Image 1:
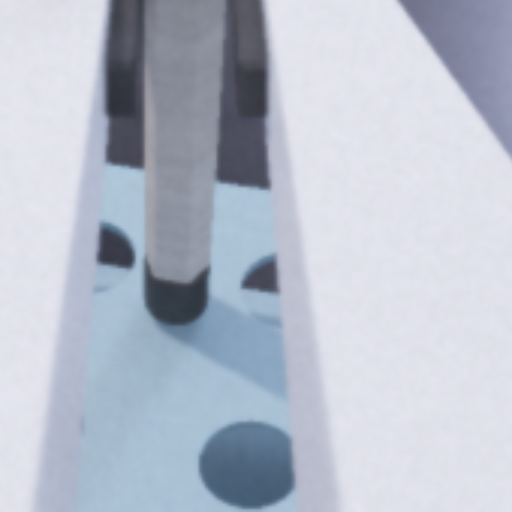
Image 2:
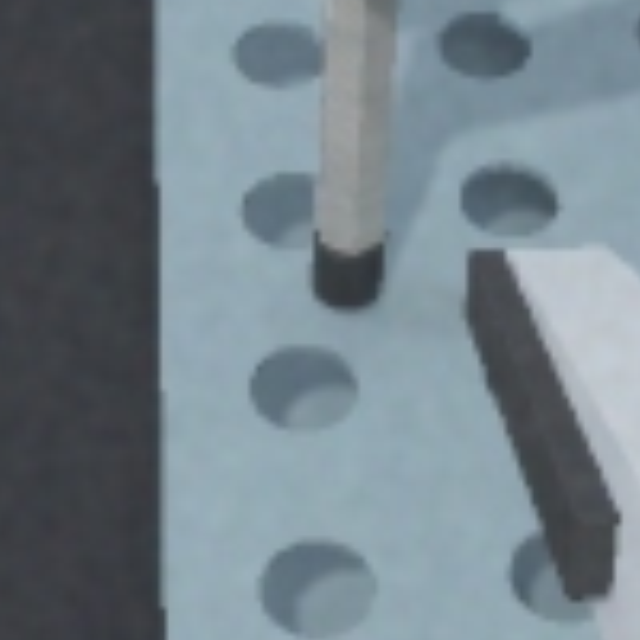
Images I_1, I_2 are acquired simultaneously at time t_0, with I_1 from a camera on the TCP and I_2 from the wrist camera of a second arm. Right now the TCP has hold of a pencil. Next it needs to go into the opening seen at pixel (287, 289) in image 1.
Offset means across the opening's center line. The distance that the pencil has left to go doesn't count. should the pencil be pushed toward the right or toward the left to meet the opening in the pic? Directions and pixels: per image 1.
toward the right

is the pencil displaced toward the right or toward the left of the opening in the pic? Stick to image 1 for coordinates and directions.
toward the left

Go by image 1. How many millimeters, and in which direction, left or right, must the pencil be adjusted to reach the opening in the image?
15 mm, right

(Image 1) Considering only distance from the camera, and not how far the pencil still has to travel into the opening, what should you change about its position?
Move it farther from the camera
